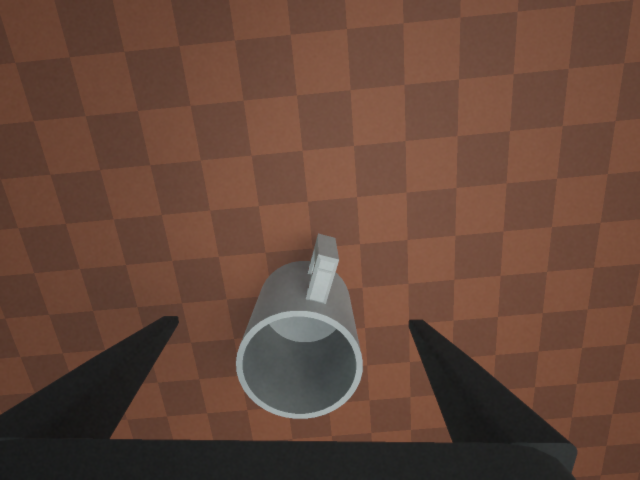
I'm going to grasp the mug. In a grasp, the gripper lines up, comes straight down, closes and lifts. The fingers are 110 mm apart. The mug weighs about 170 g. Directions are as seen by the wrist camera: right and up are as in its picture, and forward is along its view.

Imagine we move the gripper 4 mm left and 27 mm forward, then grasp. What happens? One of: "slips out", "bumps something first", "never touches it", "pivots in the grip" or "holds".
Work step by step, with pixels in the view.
Open fingertips: (191, 307) and (388, 310)
Their height above the table: 70 mm
Way in: clear.
The fingers overlap it by 8 mm from their tips.
They meet a corner or a slope.
That's too steep for friction to hold.
Answer: slips out

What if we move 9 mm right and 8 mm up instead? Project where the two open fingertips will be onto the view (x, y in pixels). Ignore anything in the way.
(197, 303) and (426, 307)

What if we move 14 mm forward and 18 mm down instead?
(190, 347) and (401, 350)

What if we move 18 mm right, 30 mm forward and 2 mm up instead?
(232, 304) and (426, 307)

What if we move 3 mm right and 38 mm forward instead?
(211, 304) and (397, 307)

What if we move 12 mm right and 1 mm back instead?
(203, 320) and (434, 323)

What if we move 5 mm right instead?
(189, 319) and (419, 323)

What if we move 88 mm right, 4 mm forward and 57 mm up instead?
(361, 200) and (584, 204)
